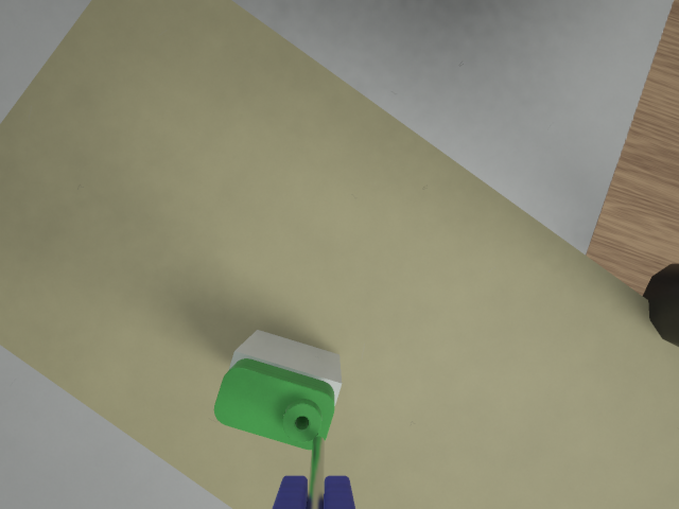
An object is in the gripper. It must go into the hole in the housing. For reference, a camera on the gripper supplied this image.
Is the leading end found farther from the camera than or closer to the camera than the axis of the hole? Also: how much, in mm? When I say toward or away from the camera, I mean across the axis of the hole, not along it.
7.8 mm farther
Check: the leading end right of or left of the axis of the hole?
right
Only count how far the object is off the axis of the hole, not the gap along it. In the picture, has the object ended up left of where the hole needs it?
No
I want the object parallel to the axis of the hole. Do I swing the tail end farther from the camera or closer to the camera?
farther
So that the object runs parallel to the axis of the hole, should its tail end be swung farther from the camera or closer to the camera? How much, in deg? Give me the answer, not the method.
3.9° farther
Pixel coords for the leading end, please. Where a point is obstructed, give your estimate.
(318, 442)
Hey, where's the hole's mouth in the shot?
(301, 423)
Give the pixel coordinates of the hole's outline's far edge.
(301, 430)
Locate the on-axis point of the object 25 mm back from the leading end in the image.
(317, 466)
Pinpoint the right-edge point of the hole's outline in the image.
(308, 424)
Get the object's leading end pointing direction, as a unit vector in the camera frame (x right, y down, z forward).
[-0.03, 0.07, 1.00]
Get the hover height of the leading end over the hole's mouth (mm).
1.3
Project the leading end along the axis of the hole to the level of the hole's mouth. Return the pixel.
(318, 440)
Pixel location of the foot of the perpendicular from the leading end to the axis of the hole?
(301, 424)
